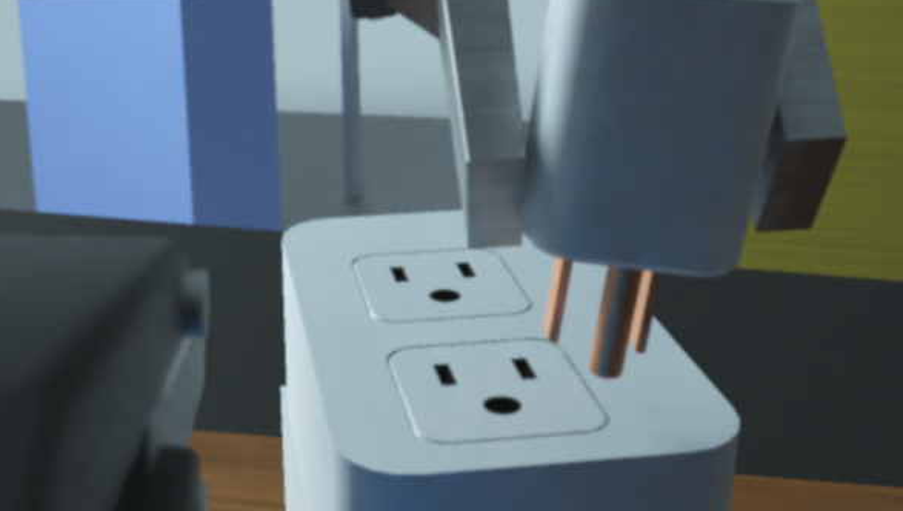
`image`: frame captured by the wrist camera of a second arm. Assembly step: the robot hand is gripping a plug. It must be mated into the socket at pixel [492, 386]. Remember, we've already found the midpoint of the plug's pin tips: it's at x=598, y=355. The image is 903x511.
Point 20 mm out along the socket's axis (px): x=496, y=266
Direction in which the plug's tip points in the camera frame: [-0.11, 0.94, 0.33]
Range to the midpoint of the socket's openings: 19.8 cm
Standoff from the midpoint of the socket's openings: 9.7 mm
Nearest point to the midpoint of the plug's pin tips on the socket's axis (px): x=494, y=329
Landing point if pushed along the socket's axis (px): x=594, y=415

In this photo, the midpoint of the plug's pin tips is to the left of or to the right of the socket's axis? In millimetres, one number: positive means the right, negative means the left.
15.2

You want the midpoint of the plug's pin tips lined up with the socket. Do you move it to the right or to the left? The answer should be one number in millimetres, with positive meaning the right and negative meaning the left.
-15.2

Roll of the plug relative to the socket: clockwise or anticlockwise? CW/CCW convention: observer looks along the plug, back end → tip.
Clockwise

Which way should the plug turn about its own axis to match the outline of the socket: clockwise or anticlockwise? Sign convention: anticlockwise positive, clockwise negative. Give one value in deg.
10

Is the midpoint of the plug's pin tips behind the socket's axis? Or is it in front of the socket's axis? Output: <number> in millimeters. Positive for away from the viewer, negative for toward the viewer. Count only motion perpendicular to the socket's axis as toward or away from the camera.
-6.6

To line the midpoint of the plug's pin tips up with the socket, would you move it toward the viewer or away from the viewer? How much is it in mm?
6.6 mm away

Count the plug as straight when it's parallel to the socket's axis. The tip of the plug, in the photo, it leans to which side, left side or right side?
left

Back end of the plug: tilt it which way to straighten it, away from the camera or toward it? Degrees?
Toward the camera, 2°
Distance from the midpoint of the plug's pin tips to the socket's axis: 16.6 mm
